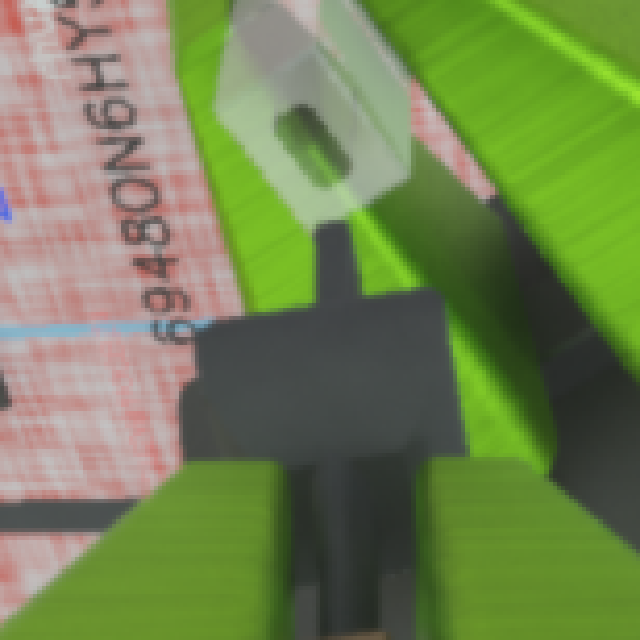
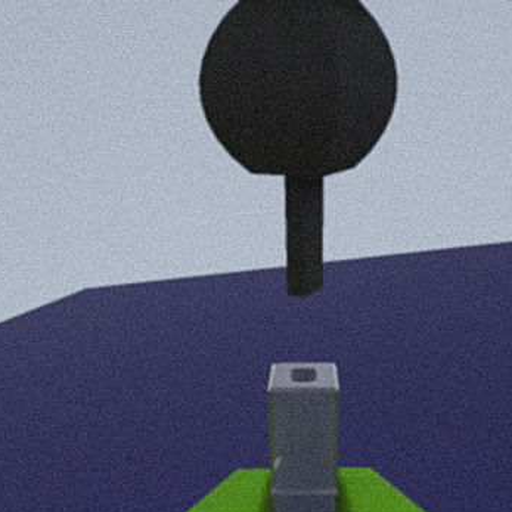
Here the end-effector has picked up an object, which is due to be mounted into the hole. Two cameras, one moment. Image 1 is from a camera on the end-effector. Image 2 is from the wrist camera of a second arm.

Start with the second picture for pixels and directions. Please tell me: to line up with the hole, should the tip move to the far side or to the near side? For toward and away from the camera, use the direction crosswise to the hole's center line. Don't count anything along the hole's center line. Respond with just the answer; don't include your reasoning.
far side
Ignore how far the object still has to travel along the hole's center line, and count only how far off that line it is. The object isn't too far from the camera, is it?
No, it isn't.
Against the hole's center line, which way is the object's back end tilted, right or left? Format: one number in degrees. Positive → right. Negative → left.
-0.1
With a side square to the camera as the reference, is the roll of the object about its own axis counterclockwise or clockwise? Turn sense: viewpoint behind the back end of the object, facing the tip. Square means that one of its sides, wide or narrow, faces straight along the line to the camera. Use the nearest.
clockwise
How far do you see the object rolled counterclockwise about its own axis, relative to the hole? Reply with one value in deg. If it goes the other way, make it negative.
-25.0
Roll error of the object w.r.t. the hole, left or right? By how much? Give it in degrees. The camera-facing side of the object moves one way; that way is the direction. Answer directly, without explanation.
left, 25.0°
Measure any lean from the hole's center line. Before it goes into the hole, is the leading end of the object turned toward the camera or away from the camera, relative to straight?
away
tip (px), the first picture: (337, 255)
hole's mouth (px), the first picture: (313, 147)
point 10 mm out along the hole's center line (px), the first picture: (306, 215)
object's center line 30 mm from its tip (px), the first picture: (347, 559)
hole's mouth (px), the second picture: (303, 374)
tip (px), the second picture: (305, 290)
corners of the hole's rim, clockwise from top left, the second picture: (291, 367), (316, 367), (316, 381), (290, 381)
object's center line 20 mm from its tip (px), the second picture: (303, 84)
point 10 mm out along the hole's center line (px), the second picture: (302, 293)
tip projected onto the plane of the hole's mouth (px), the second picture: (305, 381)
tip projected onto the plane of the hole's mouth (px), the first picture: (342, 179)
